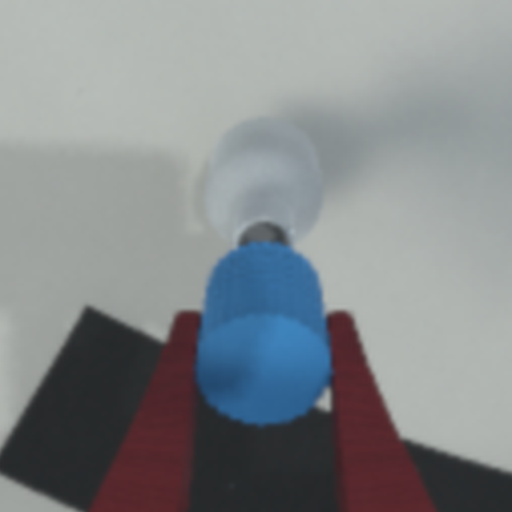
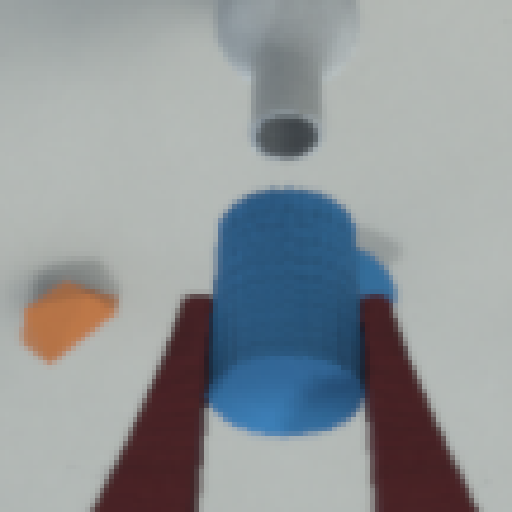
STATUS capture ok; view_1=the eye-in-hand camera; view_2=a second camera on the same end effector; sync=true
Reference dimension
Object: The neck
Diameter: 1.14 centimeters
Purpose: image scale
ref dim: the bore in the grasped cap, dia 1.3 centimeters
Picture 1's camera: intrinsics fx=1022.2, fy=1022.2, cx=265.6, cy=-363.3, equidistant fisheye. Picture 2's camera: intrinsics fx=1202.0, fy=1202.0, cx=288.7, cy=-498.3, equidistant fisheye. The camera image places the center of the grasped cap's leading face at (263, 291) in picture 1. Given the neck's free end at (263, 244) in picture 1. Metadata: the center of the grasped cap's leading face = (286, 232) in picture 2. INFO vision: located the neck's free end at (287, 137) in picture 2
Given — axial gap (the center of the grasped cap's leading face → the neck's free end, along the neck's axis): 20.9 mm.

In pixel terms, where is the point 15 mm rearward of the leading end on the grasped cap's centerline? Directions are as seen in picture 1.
(263, 329)

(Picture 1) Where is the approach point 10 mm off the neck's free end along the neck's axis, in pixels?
(263, 264)

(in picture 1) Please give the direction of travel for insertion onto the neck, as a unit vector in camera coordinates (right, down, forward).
[0.00, 0.22, 0.98]

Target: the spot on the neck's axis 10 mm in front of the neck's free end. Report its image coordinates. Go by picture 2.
(287, 182)

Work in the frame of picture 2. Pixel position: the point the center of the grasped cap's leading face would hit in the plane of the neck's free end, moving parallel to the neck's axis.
(287, 134)

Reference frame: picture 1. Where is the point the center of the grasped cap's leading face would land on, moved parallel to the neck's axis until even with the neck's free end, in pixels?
(263, 247)

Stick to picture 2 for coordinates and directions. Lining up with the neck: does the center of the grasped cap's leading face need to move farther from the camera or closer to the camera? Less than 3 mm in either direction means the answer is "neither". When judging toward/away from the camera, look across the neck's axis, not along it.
neither
